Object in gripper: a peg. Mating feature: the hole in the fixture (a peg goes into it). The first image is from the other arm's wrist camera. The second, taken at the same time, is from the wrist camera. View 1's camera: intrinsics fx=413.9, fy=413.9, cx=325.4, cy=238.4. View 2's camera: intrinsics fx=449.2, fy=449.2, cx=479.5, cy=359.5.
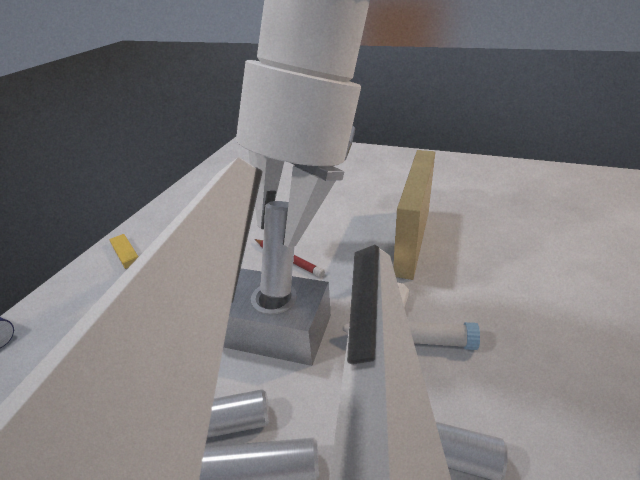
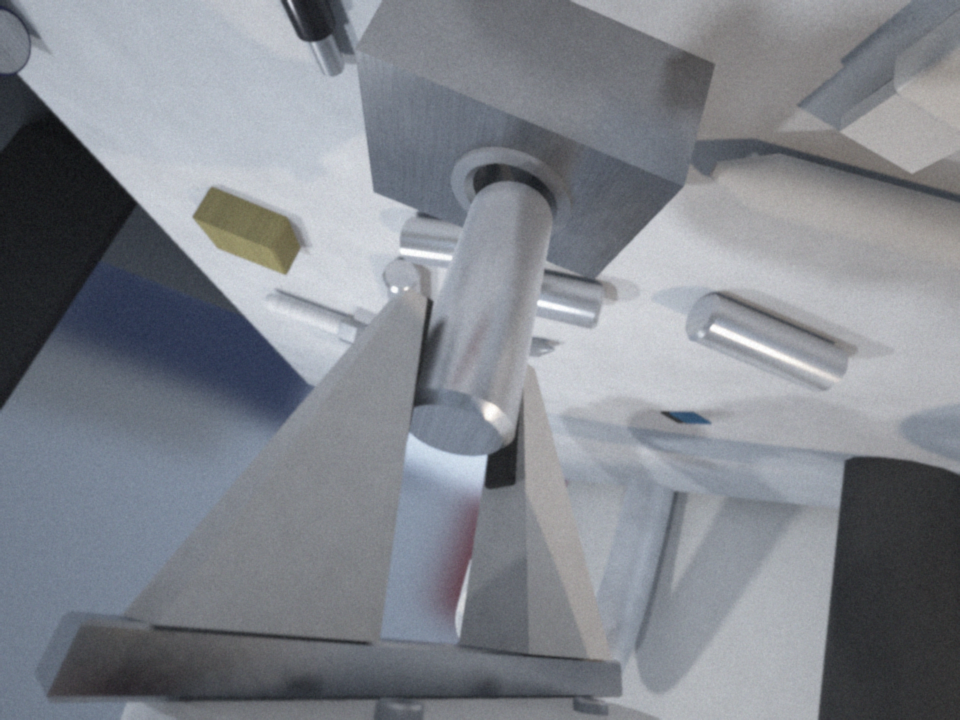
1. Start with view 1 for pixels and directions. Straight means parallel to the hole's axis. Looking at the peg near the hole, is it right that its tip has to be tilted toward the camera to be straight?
No
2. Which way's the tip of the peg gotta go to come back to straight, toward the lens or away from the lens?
Away
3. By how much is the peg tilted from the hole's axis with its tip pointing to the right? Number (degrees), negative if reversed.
-12
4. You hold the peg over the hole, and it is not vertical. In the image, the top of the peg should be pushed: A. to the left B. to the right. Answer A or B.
A
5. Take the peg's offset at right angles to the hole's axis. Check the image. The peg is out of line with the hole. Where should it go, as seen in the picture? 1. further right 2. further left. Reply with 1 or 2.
2
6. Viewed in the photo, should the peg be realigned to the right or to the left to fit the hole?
Left
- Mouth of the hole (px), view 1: (273, 296)
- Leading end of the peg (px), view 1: (275, 292)
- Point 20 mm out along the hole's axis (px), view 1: (270, 276)
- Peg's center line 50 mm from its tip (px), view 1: (280, 229)
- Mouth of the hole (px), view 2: (509, 200)
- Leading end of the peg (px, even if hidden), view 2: (511, 215)
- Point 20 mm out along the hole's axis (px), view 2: (486, 260)
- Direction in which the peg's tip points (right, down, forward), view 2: [0.20, -0.78, 0.59]
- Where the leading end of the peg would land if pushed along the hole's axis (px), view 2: (516, 202)
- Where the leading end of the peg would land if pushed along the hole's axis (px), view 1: (276, 296)
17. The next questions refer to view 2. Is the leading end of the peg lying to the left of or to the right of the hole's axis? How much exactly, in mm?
Right, 2 mm
